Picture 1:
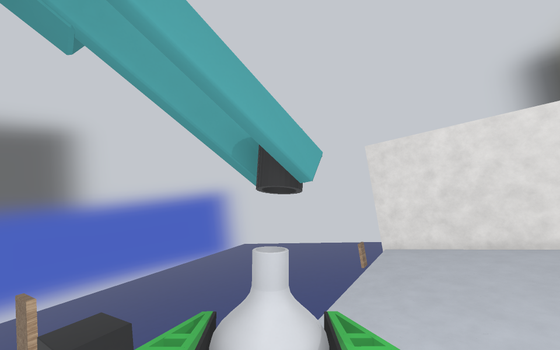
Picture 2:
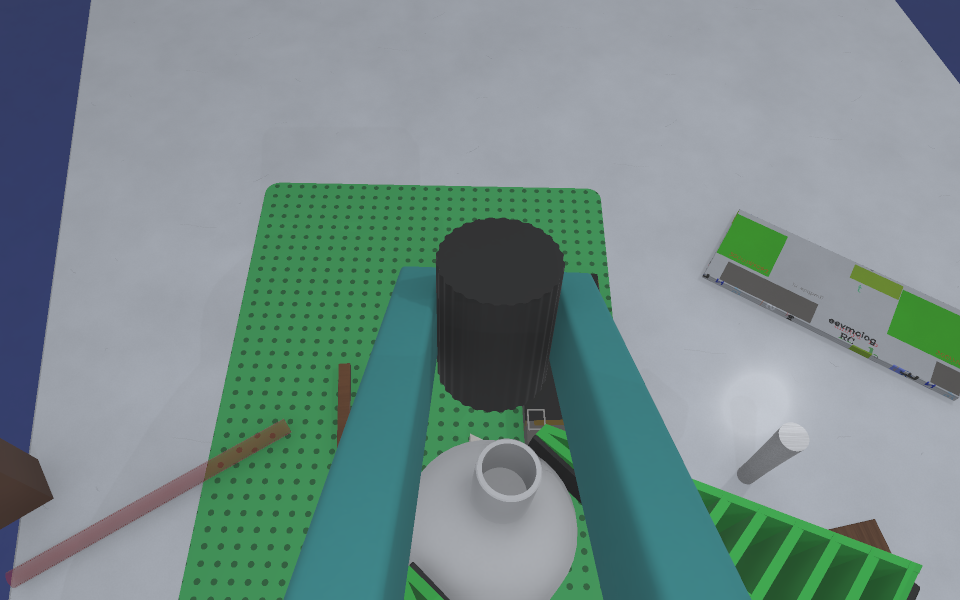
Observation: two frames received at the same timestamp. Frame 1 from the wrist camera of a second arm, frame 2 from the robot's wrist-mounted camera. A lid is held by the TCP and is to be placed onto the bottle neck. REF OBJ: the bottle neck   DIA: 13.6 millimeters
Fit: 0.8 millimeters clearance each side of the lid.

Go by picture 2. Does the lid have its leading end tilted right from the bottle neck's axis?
yes

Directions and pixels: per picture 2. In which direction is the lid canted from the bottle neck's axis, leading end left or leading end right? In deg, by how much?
5° right

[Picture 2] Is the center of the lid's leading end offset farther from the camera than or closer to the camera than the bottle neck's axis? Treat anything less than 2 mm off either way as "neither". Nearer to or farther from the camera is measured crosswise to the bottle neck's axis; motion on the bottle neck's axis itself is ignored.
farther

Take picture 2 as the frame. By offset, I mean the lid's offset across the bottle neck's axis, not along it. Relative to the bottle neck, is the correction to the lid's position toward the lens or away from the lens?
Toward the lens

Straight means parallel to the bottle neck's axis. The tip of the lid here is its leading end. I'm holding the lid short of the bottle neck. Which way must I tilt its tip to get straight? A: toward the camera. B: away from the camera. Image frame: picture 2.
B

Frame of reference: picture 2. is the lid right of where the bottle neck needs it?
no
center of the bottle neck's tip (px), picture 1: [270, 249]
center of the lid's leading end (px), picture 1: [279, 190]
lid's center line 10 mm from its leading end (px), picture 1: [280, 167]
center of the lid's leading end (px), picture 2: [491, 366]
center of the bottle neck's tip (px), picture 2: [509, 468]
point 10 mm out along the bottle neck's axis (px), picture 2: [516, 447]
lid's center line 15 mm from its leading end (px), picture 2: [496, 311]
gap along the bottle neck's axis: 22.6 mm
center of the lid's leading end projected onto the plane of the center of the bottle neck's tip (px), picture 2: [479, 423]
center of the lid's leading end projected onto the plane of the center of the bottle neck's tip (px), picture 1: [278, 244]
